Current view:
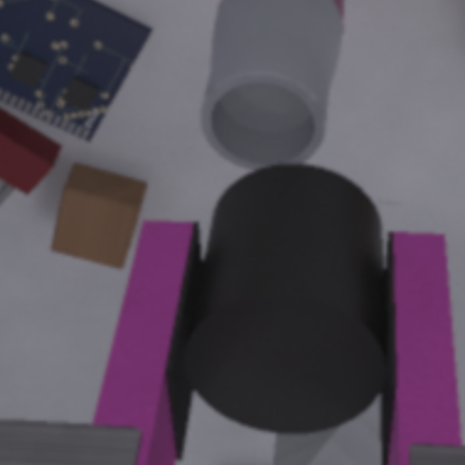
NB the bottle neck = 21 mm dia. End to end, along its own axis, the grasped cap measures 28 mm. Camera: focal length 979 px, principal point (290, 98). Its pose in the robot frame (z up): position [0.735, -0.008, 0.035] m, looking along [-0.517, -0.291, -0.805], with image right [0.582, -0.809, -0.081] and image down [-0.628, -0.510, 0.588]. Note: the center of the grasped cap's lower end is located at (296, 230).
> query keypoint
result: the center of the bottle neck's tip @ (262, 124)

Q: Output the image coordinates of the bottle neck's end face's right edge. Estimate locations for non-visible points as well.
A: (322, 133)

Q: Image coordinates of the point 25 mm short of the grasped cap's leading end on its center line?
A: (285, 353)

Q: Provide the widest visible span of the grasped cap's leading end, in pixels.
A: 171 px

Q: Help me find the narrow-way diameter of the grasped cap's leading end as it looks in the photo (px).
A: 130 px

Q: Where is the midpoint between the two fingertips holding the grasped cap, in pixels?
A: (293, 273)

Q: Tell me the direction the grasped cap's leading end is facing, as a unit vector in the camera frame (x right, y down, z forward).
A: [0.06, -0.55, 0.84]

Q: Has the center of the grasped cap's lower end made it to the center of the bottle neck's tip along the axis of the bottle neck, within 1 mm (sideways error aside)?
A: No

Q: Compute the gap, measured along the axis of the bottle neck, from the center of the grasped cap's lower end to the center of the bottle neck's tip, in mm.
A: 16.9 mm

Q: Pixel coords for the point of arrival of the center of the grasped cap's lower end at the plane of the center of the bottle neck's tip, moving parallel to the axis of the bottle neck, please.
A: (304, 161)

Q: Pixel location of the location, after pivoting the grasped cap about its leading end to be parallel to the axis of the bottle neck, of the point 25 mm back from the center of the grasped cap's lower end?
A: (282, 359)

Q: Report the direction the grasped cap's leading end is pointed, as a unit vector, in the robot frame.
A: [-0.05, -0.02, -1.00]

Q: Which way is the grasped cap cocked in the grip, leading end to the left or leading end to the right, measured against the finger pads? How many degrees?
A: 0°

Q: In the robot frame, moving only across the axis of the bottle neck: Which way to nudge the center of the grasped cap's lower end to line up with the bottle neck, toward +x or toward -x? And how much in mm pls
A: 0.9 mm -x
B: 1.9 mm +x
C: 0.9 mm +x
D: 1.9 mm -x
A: B

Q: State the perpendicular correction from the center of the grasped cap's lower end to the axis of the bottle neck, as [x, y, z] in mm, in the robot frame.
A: [1.9, 10.0, 0.0]

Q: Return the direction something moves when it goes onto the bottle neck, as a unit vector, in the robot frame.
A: [0.00, 0.00, -1.00]

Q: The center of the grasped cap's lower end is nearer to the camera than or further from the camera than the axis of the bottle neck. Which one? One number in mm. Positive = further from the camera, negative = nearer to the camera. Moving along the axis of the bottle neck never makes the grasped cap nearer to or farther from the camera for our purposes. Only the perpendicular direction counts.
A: 6.6

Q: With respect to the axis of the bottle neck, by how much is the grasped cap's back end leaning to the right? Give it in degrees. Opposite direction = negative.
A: 1

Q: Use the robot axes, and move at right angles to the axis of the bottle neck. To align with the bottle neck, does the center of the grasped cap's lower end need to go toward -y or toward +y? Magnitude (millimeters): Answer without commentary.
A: +y, 10.0 mm

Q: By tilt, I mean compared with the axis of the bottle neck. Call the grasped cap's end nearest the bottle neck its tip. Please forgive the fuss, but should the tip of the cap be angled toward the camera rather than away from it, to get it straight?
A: Yes

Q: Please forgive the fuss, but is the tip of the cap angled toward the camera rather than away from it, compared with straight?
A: No
